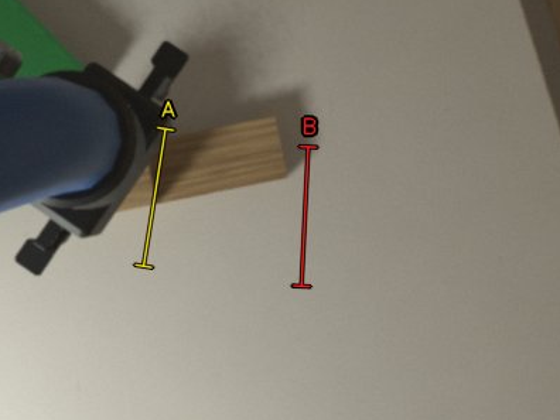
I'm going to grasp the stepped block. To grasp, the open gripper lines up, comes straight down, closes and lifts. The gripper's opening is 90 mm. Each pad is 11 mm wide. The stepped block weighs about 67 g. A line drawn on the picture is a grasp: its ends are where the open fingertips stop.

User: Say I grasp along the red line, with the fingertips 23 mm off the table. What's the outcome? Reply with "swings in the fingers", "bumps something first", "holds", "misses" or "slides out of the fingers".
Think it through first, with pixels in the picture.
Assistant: Open fingertips: (301, 286) and (308, 146)
Way in: clear.
Between the pads: nothing. They close 90 mm to the side of it.
Answer: misses
